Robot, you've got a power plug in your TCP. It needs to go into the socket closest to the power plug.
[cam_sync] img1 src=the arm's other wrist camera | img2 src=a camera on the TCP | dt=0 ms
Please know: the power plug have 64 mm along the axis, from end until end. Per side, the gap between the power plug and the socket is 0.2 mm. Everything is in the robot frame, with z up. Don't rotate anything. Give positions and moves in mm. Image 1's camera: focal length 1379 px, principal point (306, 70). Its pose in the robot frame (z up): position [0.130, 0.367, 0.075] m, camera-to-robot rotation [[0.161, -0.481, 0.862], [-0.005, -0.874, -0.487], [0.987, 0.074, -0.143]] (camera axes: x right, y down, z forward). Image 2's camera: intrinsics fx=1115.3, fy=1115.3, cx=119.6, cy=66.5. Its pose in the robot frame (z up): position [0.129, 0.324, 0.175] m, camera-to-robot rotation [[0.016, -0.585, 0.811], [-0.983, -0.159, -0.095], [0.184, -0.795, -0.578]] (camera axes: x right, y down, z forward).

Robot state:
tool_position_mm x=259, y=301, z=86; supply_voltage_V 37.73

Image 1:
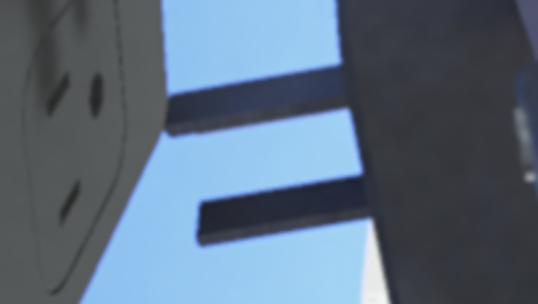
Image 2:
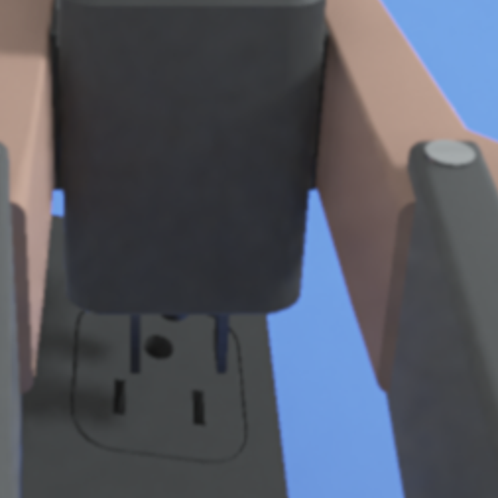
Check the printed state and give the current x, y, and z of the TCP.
x=259, y=301, z=86
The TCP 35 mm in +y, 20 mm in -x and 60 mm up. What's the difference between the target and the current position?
x=-20, y=35, z=60
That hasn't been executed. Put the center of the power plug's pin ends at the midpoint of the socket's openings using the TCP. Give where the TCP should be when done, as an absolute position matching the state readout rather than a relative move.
x=261, y=301, z=74
